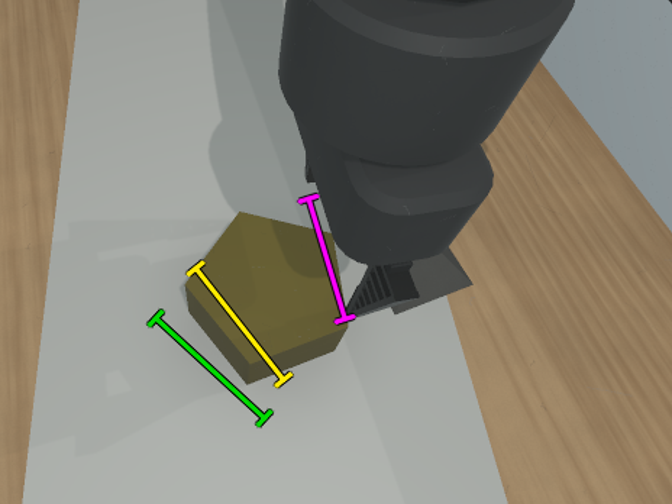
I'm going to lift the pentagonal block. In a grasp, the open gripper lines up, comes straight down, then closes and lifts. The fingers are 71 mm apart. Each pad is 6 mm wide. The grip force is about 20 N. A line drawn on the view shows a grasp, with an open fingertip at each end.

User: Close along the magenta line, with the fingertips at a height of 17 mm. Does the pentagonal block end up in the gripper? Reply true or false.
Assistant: false
